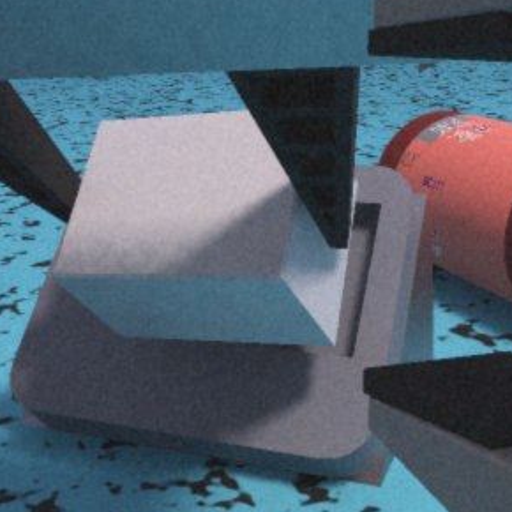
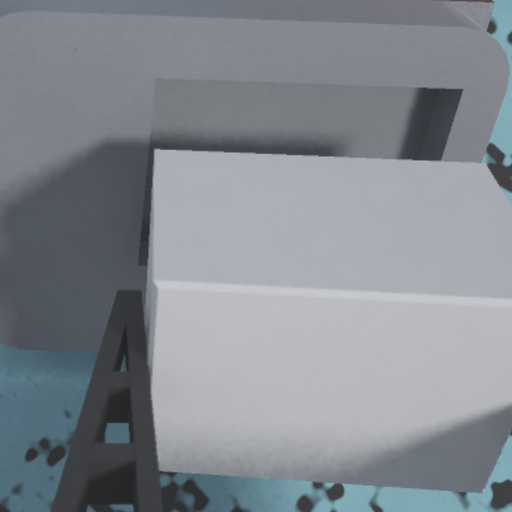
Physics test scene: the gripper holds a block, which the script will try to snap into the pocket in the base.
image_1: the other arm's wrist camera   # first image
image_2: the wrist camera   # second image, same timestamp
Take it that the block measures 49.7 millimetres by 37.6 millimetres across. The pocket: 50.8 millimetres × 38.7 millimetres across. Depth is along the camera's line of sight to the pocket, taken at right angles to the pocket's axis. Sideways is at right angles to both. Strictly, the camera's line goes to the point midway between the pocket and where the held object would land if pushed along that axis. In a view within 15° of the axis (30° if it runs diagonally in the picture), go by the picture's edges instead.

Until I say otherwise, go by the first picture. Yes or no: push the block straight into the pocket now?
No. Swing the block's back end 5° right, pivoting on its leading end. Roll it 2° clockwise, as seen from its back end. Move the block 3.6 mm right and 3.8 mm away from the camera. Then push it straight in.
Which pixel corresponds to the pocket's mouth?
[260, 267]
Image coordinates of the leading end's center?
[239, 262]
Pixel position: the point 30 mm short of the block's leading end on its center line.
[183, 194]
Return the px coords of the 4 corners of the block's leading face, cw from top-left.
[162, 194], [355, 188], [333, 344], [126, 335]
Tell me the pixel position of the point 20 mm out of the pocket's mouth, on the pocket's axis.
[236, 223]
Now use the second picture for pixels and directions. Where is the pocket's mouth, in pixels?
[289, 183]
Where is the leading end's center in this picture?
[298, 248]
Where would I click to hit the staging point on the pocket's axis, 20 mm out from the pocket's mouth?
[319, 252]
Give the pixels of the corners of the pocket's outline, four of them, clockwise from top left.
[155, 78], [463, 89], [405, 273], [137, 265]
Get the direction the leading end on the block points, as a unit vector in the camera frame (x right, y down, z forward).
[0.08, -0.55, 0.83]
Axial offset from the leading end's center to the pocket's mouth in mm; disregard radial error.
12.0 mm
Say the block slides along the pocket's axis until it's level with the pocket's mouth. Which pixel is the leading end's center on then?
[283, 207]
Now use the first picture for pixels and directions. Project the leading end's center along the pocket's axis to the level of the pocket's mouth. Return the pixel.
[254, 287]
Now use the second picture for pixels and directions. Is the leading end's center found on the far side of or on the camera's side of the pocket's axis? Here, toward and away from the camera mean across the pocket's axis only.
Far side
